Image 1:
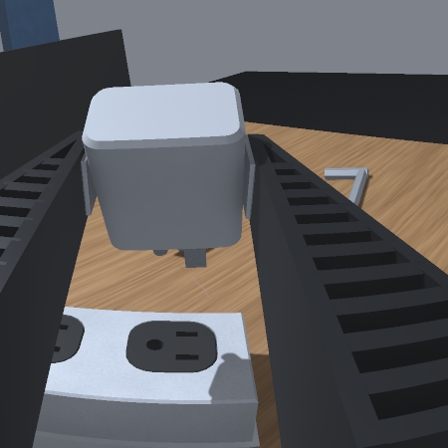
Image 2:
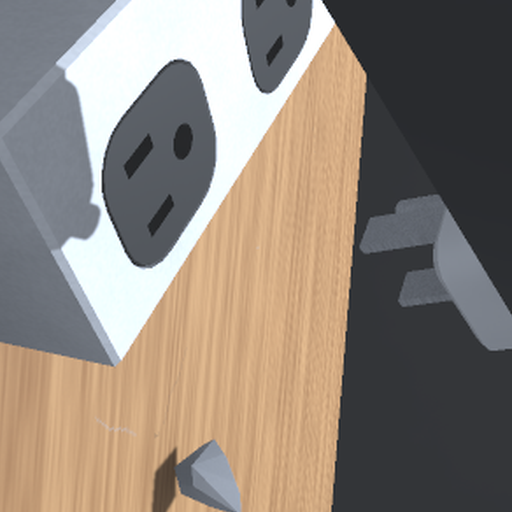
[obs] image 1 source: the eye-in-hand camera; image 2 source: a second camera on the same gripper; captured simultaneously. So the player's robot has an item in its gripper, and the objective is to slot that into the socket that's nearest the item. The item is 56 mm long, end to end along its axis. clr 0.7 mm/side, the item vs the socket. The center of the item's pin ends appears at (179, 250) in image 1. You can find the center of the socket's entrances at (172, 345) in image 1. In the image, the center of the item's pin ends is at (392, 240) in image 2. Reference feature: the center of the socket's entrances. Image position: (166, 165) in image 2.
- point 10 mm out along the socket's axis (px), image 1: (171, 323)
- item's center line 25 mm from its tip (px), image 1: (173, 198)
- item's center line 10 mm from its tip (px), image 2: (448, 231)
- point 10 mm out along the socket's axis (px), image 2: (228, 179)
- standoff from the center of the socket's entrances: 37 mm
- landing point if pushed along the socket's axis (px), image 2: (164, 189)
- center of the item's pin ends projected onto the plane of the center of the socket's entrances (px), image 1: (178, 339)
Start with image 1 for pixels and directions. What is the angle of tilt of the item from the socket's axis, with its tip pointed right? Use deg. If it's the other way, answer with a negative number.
4
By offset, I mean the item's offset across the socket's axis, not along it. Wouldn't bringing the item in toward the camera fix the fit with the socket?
Yes
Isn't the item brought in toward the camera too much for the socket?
No
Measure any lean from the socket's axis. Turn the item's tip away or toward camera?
toward
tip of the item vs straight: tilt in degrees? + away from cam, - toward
+26°
